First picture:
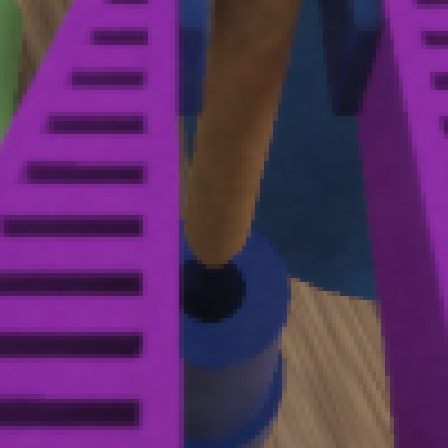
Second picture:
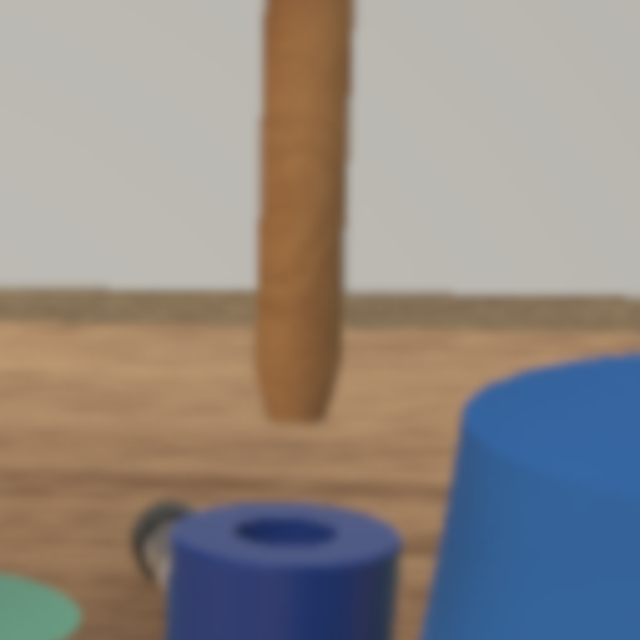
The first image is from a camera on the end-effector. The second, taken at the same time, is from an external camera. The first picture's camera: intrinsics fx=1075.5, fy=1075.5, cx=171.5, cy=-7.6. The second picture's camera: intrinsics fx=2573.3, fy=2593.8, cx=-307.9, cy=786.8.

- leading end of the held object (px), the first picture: [213, 246]
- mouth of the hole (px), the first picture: [209, 287]
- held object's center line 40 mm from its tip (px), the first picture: [245, 64]
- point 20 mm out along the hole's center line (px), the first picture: [216, 215]
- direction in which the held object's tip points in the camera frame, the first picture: [-0.05, 0.63, 0.78]
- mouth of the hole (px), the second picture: [285, 531]
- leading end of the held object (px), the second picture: [296, 417]
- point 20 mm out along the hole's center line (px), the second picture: [297, 322]
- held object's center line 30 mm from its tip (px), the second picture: [306, 88]
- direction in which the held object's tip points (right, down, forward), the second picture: [0.06, 0.92, 0.39]
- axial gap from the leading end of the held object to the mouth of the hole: 1.11 cm
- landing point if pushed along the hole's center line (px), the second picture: [289, 532]
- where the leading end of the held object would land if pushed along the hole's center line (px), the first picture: [209, 284]

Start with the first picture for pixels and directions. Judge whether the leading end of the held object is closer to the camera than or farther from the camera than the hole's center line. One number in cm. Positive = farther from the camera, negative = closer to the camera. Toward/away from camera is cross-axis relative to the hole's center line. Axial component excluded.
0.04
